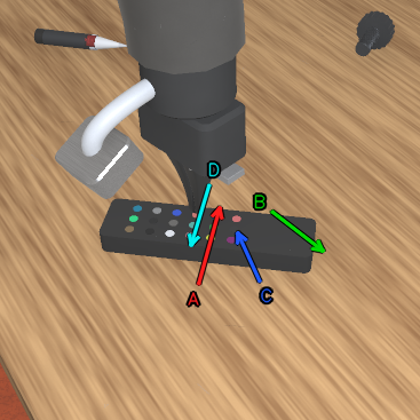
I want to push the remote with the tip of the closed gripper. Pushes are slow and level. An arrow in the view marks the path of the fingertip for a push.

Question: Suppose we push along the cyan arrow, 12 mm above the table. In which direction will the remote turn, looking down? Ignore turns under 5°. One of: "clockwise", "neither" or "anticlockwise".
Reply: anticlockwise
